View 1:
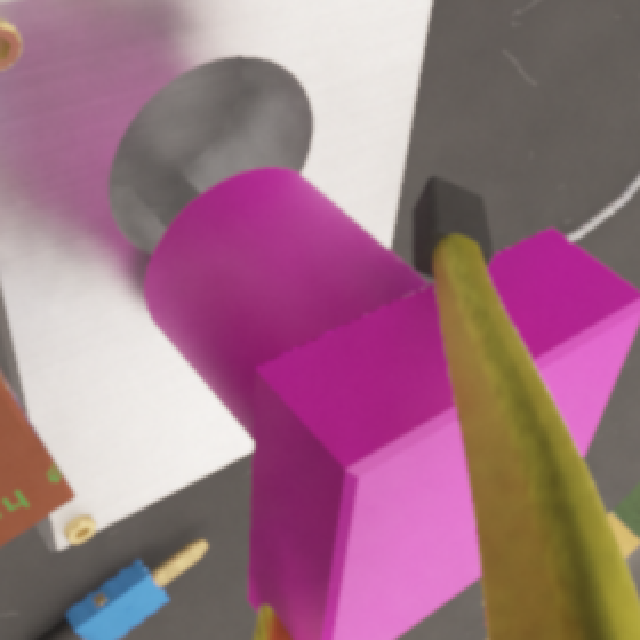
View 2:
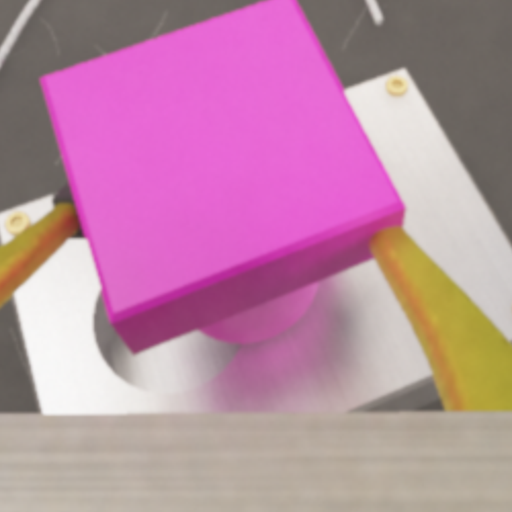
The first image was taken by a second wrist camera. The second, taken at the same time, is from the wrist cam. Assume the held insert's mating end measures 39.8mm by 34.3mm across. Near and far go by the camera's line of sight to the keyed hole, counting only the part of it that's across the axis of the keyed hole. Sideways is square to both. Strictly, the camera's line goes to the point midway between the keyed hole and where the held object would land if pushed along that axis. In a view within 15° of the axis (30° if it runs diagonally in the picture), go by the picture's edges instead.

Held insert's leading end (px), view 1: (236, 255)
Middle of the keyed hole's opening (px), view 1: (217, 163)
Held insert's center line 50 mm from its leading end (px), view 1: (438, 459)
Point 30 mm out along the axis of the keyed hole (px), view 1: (335, 280)
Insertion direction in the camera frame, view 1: [-0.61, -0.59, 0.53]
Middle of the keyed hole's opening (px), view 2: (171, 312)
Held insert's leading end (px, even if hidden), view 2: (244, 269)
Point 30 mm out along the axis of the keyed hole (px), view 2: (148, 260)
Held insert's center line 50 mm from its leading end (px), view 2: (217, 160)
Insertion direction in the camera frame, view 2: [0.03, 0.53, 0.84]
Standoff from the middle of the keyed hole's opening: 1 mm
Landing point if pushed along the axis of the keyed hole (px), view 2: (244, 271)
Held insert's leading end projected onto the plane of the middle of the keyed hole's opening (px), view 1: (231, 250)

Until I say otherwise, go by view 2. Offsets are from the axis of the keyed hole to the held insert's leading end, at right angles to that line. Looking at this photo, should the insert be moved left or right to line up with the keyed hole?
It should be moved left.

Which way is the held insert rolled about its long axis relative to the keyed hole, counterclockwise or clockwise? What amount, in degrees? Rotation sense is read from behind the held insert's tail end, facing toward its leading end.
0°

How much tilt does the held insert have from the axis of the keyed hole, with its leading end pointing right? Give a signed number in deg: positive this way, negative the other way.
+1

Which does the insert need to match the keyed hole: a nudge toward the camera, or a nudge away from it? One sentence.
It needs a nudge toward the camera.

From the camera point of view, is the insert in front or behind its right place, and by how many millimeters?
Behind, 4 mm
